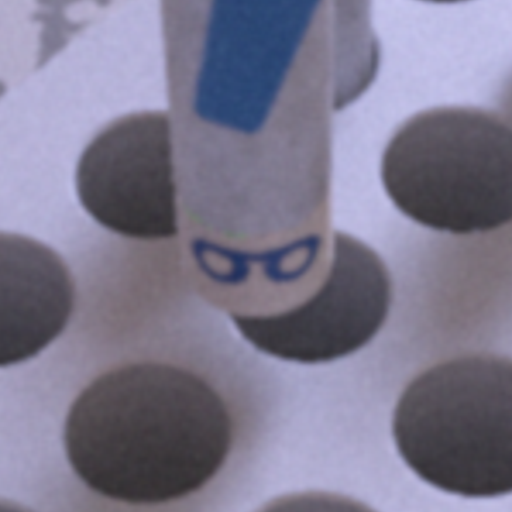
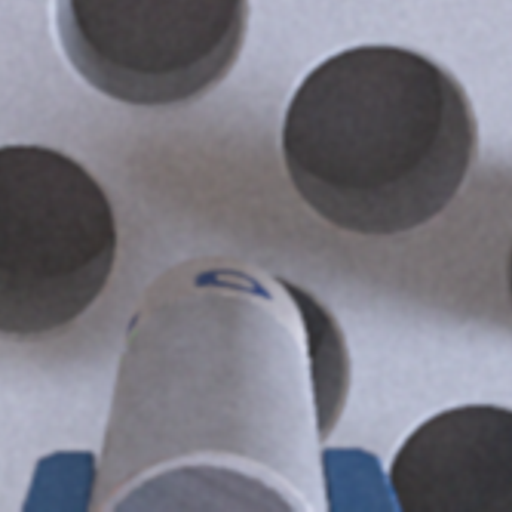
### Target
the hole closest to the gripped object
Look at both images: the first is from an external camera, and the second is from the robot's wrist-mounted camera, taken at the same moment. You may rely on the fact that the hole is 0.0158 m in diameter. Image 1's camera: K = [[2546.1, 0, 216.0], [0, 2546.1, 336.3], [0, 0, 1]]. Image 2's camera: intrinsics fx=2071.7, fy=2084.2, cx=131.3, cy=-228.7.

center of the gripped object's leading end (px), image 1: (256, 256)
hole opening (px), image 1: (308, 294)
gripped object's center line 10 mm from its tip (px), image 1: (254, 191)
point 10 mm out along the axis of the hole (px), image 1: (308, 230)
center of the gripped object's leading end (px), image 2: (215, 345)
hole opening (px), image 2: (249, 370)
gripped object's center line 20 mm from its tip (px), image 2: (212, 421)
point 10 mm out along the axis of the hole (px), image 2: (253, 405)
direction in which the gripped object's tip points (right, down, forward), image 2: [0.05, 0.01, 1.00]
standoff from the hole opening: 8.3 mm
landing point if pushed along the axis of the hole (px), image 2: (214, 319)
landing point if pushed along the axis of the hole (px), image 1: (258, 309)
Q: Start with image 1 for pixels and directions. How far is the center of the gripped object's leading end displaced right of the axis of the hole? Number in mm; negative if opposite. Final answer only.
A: -4.8
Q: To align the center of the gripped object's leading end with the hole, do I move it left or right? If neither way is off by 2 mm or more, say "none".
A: right
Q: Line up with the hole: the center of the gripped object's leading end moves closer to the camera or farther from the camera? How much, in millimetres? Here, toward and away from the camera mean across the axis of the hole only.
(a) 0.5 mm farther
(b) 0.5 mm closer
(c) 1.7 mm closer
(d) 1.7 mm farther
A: d
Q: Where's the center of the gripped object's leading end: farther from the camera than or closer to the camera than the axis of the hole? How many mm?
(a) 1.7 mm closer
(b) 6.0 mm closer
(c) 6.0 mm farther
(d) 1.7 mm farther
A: a
